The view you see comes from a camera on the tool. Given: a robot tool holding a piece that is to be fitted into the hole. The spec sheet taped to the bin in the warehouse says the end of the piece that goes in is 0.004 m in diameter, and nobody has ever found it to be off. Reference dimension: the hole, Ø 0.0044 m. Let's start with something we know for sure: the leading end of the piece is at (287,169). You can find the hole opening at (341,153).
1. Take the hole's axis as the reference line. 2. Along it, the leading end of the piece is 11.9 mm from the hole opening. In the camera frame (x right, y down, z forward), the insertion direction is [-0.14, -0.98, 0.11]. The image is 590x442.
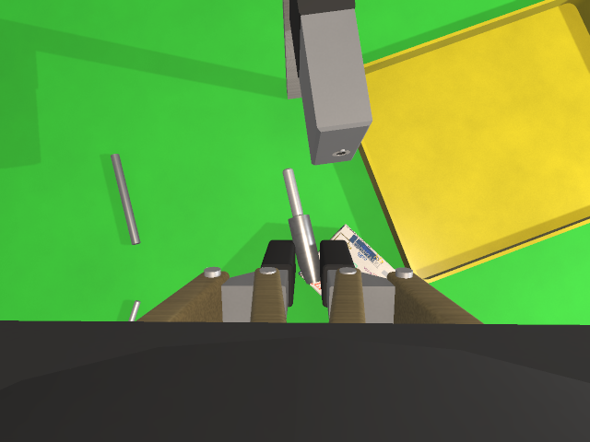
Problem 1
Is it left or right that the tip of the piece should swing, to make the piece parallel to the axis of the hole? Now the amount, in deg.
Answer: Right, 5 degrees
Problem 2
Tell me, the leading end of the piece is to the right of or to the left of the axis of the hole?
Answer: Left
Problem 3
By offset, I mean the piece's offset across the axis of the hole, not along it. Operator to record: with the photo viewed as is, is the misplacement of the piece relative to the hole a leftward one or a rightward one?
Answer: Leftward
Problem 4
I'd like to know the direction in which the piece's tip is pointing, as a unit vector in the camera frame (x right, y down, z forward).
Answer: [-0.22, -0.97, 0.11]
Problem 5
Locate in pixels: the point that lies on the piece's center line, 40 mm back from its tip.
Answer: (312,277)
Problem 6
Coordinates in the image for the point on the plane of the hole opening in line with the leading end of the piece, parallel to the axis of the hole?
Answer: (283,137)
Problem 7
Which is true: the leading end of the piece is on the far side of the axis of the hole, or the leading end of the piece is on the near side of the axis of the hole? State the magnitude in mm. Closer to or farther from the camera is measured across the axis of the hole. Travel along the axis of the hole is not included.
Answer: Near side, 36.0 mm
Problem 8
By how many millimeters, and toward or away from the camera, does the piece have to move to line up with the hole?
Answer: 36.0 mm away from the camera.
